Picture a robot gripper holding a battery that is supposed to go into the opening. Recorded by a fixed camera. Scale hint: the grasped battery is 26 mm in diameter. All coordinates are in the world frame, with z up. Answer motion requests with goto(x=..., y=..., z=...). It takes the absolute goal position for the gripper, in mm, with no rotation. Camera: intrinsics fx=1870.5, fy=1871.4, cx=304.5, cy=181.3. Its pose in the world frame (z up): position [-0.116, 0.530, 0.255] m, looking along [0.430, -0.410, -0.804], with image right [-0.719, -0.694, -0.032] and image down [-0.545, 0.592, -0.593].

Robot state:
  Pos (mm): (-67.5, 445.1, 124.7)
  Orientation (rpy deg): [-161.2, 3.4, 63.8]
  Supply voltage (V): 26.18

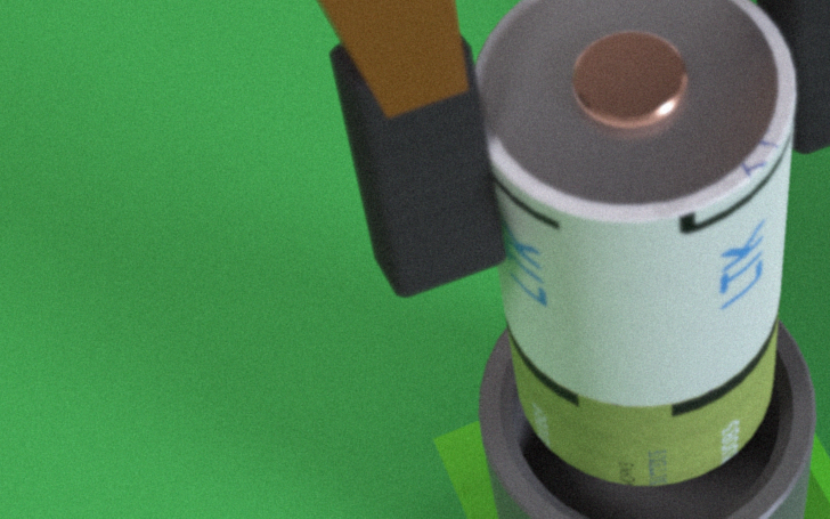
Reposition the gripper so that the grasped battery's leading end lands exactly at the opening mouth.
goto(x=-68.2, y=444.7, z=118.5)

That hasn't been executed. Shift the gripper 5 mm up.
goto(x=-67.5, y=445.1, z=129.7)
